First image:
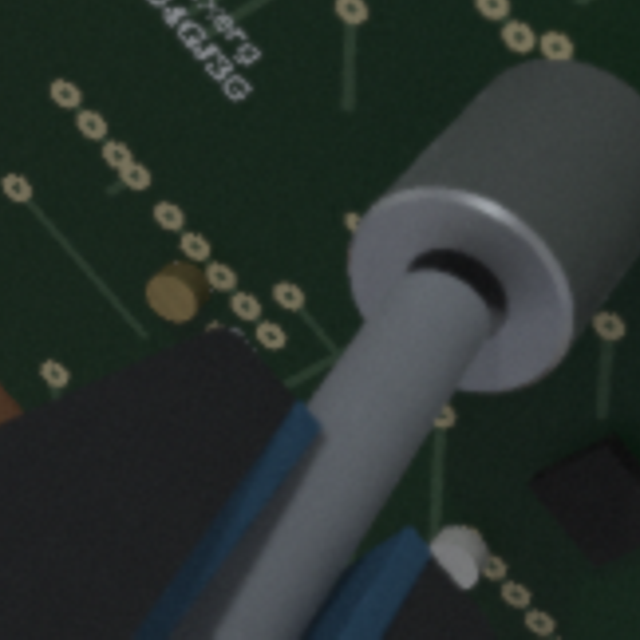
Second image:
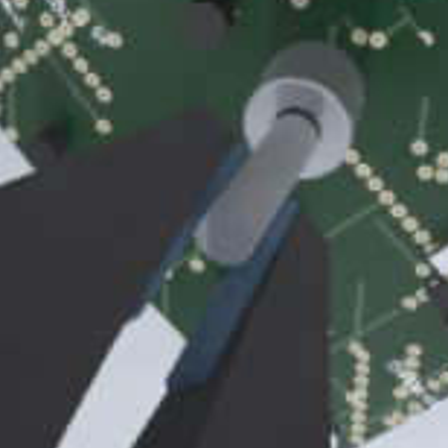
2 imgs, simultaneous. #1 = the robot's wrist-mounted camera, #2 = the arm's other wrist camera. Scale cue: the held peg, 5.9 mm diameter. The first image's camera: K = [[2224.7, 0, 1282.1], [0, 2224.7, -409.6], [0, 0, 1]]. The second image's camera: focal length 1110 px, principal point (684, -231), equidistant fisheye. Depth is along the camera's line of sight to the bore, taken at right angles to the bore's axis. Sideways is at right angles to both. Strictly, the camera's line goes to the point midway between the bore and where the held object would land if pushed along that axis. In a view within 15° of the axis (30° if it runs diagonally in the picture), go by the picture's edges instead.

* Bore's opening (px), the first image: (455, 296)
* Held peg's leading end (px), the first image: (438, 314)
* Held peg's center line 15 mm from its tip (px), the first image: (295, 528)
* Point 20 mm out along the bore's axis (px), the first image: (230, 564)
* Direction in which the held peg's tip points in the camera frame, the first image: [0.11, -0.39, 0.92]
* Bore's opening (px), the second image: (296, 130)
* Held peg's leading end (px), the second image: (294, 137)
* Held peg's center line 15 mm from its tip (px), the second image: (260, 186)
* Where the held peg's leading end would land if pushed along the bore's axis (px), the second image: (297, 131)
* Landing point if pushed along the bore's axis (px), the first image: (454, 295)
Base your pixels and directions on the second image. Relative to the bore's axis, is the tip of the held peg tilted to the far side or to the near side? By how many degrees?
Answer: 1.2 degrees to the far side
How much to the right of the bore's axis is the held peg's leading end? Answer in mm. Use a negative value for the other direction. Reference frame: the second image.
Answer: 0
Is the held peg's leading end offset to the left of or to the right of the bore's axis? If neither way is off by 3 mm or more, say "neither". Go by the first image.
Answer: neither
